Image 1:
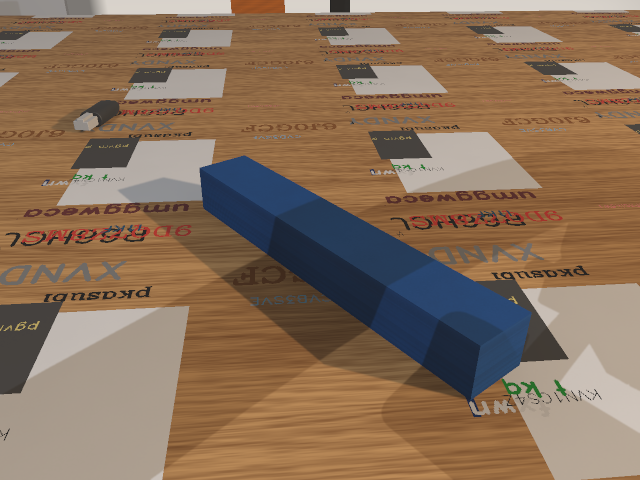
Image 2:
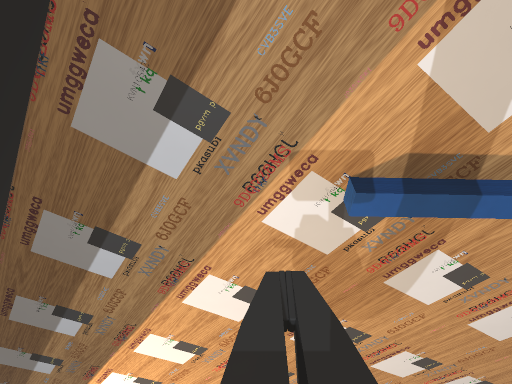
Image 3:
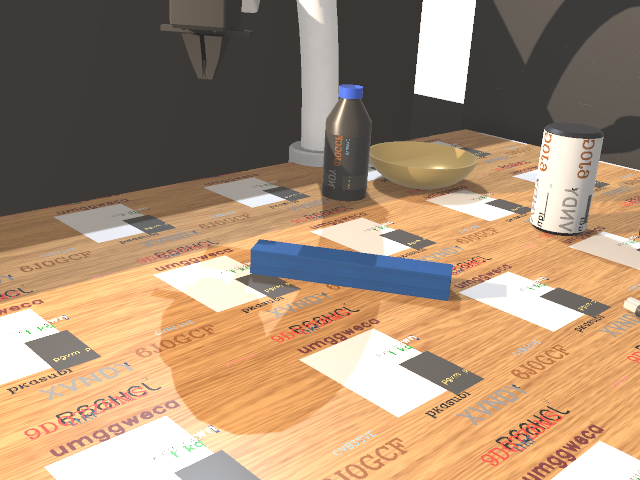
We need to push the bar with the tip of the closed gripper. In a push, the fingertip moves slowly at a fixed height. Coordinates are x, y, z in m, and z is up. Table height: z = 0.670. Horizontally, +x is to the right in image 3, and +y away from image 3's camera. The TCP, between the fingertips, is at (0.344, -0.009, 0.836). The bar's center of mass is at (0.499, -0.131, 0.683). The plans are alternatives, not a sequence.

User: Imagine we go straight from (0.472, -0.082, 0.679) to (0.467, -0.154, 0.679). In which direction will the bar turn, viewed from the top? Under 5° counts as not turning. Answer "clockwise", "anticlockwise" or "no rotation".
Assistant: anticlockwise

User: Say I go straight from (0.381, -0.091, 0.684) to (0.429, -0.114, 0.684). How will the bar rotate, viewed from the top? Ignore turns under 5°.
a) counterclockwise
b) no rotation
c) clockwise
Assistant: b

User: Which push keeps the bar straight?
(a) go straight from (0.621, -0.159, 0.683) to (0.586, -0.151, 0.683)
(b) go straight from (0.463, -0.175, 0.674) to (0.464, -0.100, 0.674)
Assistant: (a)

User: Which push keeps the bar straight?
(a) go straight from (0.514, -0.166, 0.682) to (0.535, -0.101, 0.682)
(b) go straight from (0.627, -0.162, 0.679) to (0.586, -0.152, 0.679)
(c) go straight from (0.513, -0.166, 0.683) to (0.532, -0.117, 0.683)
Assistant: (b)

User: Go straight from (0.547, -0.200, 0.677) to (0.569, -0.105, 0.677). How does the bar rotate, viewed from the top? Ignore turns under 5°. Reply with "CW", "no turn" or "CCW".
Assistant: CCW
